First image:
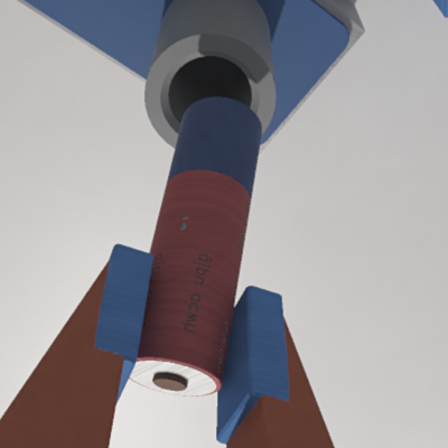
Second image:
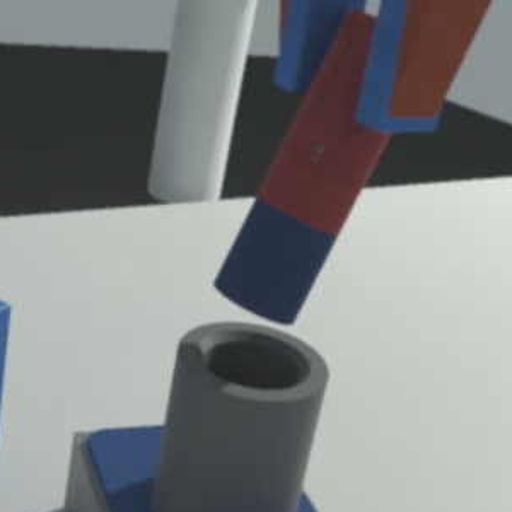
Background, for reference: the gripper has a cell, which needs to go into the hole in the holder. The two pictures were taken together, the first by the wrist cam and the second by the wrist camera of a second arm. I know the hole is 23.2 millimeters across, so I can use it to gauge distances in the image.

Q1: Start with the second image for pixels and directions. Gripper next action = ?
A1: Swing the cell's rear end 15° left and 13° closer to the camera, pivoting on its tip. Shift the cell 2.7 mm right and 2.8 mm closer to the camera. Then push it straight in.
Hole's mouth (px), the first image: (209, 100)
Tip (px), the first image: (222, 126)
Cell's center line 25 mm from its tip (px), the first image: (206, 203)
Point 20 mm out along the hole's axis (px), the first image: (206, 137)
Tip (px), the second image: (253, 304)
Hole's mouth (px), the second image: (253, 358)
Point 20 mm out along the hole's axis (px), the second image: (269, 281)
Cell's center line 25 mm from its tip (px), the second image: (301, 208)
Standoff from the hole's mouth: 12.4 mm
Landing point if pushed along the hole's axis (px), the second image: (243, 350)
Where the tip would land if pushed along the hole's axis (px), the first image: (223, 104)
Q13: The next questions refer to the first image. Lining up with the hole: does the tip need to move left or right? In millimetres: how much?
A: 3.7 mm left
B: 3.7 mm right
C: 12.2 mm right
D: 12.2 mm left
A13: A
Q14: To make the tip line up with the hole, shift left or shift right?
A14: Left
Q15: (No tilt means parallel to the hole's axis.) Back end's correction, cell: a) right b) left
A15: a
